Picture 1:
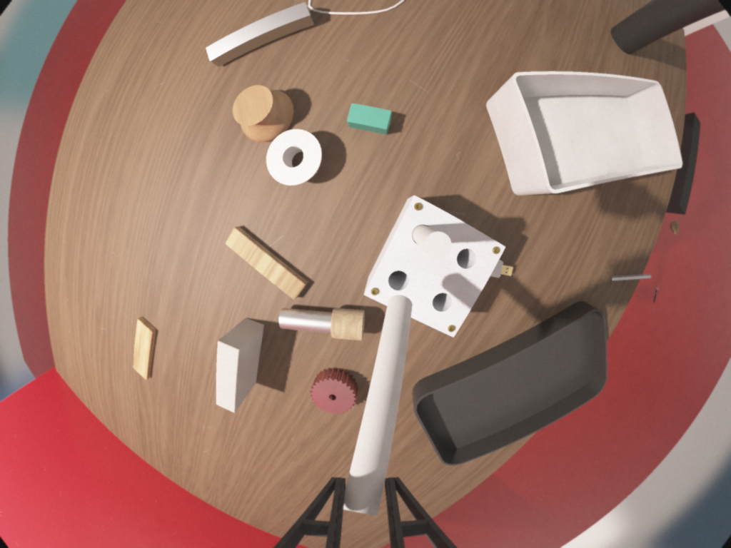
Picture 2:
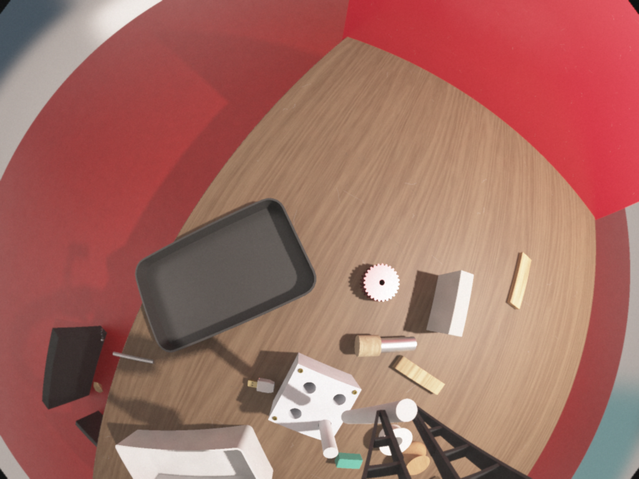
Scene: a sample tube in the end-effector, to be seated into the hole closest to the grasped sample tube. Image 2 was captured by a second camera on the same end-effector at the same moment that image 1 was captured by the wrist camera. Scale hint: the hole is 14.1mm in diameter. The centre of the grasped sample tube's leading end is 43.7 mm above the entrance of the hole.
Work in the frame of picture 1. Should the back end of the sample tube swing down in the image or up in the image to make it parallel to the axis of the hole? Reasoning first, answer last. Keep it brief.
Tip at (400, 302)
50 mm back along its center line: (385, 389)
If it were straight, that would be at (406, 347)
The difference has a component of 49.9 px down in the image
At about 2.15 px/mm, that's 49.9 / 2.15 = 23.2 mm
Its back end leans asin(23.2 / 50) = 28° that way, so its tip points up in the image
So: Up
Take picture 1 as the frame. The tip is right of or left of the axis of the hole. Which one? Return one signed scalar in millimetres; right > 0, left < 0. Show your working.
Tip at (400, 302), hole at (398, 280)
Gap along the axis ≈ 43.7 mm
Pushed straight in, it lands at (397, 281)
Its miss has a component of 1.1 px left
Scale that way ≈ 1.48 px/mm
Offset = 1.1 / 1.48 = 0.7 mm
So: -0.7
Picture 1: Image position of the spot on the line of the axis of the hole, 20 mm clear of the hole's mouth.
(399, 288)
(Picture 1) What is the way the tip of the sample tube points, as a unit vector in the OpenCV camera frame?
[0.20, -0.65, 0.73]
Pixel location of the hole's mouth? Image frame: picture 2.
(339, 399)
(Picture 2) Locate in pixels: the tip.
(347, 416)
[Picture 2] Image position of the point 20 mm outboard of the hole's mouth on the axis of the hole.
(342, 407)
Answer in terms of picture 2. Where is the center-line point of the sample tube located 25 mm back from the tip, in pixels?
(357, 416)
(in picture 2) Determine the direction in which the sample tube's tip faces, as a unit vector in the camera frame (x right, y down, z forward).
[-0.20, 0.65, 0.73]
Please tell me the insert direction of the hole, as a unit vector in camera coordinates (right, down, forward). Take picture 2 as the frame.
[-0.07, 0.23, 0.97]
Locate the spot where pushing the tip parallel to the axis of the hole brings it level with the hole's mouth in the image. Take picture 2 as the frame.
(340, 398)
